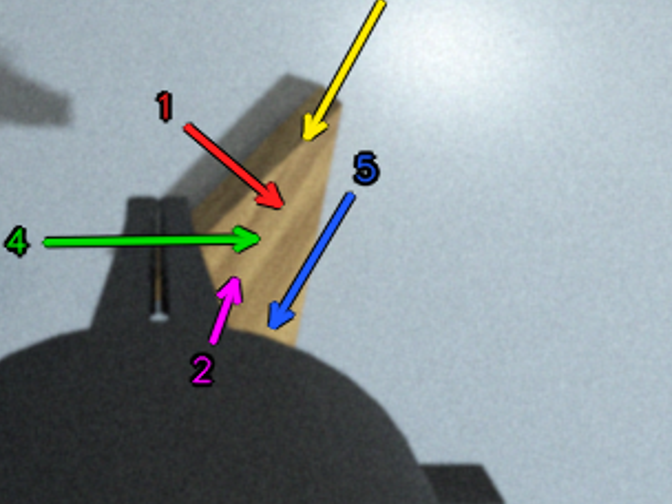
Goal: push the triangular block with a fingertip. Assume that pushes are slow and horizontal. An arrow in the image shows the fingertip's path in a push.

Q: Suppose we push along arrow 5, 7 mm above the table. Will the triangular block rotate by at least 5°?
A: Yes
